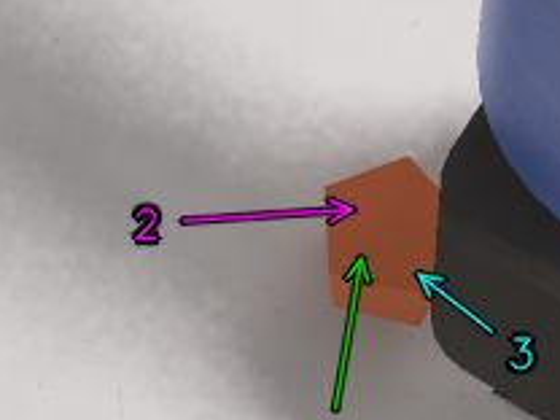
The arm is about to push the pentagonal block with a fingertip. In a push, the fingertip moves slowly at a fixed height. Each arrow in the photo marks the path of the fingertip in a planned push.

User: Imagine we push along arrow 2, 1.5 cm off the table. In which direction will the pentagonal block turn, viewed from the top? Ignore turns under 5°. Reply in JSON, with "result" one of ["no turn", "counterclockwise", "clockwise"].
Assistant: {"result": "clockwise"}

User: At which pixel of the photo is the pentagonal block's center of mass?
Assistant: (390, 243)

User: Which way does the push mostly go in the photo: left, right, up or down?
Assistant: right

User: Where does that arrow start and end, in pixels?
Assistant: From (183, 221) to (351, 209)
